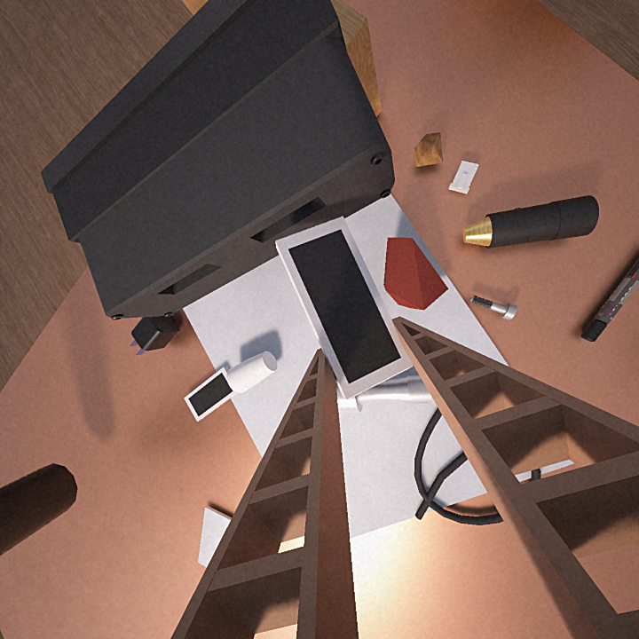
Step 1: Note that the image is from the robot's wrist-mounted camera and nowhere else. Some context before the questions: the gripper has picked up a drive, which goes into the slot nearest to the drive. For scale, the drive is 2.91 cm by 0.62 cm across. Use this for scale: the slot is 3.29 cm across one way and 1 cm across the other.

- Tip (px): (309, 231)
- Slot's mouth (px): (288, 221)
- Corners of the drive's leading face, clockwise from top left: (275, 240), (342, 215), (339, 223), (275, 246)
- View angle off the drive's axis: 68°
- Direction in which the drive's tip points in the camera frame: [-0.41, -0.91, 0.07]
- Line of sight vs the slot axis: 65°
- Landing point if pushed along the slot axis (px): (301, 213)
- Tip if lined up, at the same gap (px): (295, 238)
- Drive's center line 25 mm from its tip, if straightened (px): (332, 287)
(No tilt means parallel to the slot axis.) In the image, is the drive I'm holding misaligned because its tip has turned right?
No
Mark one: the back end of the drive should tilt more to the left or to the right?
left
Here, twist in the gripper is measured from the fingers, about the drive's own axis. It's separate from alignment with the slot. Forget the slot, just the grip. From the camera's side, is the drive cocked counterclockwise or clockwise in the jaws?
clockwise
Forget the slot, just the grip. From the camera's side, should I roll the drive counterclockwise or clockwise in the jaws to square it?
counterclockwise
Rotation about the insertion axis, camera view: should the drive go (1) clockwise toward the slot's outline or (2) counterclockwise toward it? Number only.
2
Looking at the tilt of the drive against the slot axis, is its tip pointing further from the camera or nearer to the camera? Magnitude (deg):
0°
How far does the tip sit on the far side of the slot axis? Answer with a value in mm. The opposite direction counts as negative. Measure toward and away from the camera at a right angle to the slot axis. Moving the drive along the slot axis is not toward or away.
-1.5
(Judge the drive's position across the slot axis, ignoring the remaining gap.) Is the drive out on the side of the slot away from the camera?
No
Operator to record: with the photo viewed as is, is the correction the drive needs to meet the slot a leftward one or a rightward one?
Leftward
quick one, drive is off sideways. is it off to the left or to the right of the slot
to the right
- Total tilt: 2°
